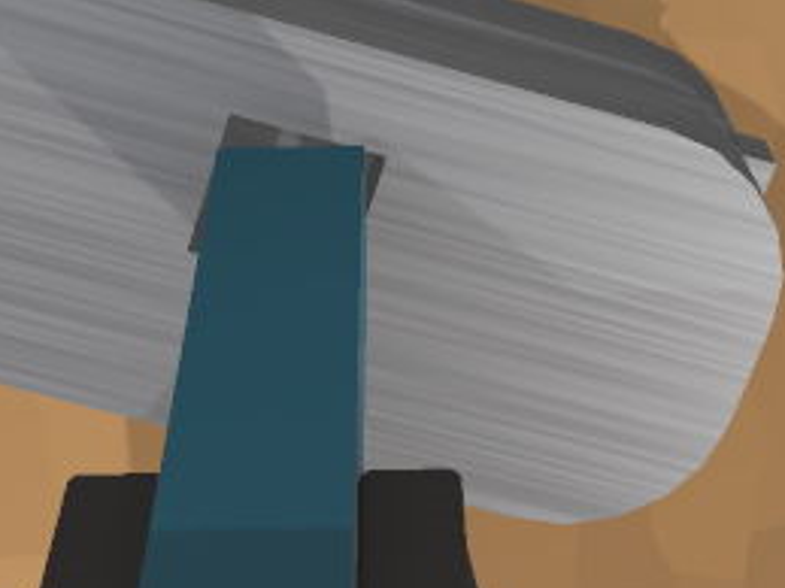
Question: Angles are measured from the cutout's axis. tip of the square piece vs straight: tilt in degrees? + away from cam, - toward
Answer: -3.5°

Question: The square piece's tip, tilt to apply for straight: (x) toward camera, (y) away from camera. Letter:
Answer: y

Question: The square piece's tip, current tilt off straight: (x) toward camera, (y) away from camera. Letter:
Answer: x

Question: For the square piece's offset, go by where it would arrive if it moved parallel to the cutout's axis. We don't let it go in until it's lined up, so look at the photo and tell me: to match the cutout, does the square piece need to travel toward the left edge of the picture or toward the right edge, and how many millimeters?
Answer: Toward the left edge, 0.6 mm

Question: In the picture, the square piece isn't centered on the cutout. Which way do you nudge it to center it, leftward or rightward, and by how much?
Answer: Leftward, 0.6 mm

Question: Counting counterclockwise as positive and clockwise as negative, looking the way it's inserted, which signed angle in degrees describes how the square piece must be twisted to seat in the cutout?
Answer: -18.2°

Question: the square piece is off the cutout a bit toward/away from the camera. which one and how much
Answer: toward, 0.9 mm

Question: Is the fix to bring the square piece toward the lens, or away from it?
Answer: Away from the lens, 0.9 mm.

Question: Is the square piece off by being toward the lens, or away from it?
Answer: Toward the lens, 0.9 mm.
